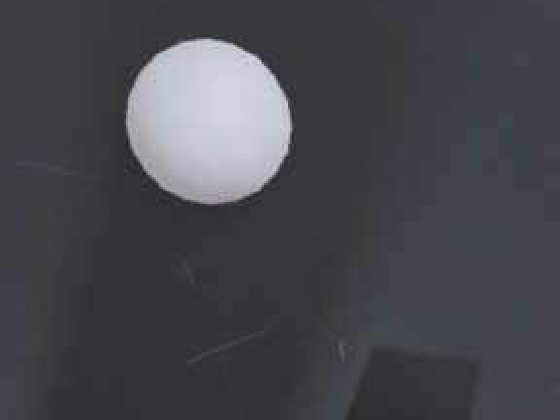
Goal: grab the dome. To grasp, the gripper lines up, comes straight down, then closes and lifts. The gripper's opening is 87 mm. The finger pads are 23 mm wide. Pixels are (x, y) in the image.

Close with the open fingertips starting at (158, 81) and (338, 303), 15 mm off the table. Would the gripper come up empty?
Yes.
